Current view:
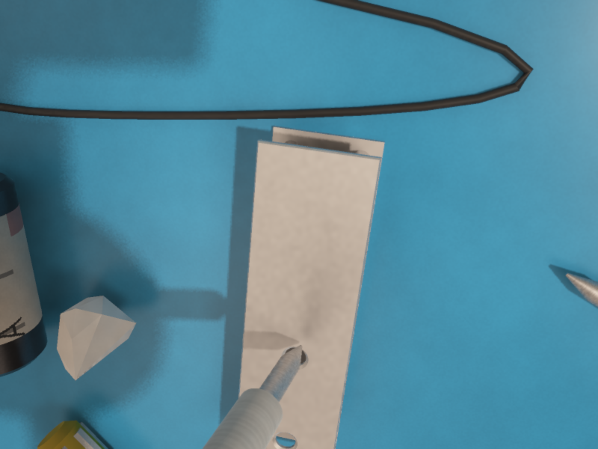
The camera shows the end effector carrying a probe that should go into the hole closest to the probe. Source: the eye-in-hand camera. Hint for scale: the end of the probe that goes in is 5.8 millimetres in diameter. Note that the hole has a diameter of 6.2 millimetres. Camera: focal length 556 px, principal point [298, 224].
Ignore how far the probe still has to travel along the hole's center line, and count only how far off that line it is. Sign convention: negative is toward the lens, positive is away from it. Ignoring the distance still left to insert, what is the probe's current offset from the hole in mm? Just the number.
-6.0

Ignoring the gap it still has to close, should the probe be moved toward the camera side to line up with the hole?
No

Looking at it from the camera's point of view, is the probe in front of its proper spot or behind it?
front

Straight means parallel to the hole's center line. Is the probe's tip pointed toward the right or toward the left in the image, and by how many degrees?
Toward the right, 9°

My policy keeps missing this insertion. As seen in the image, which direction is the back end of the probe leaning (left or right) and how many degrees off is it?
Left, 9 degrees
